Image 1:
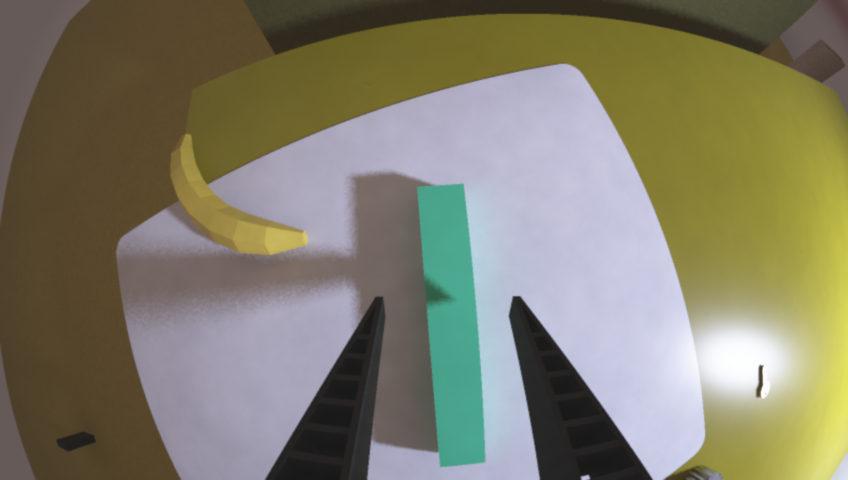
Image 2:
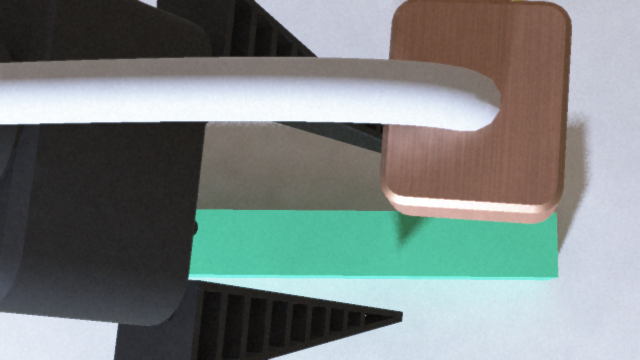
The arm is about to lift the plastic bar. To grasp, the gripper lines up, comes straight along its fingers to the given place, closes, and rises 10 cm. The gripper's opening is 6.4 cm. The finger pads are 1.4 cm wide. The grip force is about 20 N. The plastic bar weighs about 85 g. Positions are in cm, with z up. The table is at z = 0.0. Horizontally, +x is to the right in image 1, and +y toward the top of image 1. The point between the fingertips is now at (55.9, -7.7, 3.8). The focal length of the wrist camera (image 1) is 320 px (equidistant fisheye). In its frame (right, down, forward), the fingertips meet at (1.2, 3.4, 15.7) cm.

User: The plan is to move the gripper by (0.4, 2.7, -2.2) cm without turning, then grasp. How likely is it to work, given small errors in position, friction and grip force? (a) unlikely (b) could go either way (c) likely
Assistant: c

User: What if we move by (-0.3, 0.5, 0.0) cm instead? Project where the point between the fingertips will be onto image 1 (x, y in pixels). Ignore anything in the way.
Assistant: (441, 296)

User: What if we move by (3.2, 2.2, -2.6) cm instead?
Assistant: (499, 267)

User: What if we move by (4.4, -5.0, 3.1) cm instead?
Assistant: (551, 416)

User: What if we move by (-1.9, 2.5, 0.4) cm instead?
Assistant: (410, 257)
